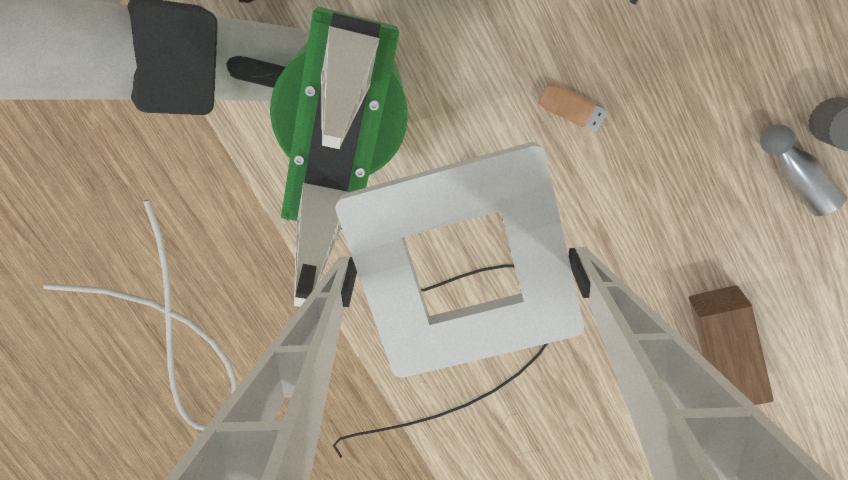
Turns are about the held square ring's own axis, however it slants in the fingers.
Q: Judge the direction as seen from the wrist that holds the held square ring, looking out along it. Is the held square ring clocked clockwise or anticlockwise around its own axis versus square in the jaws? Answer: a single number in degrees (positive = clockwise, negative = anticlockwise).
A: -13
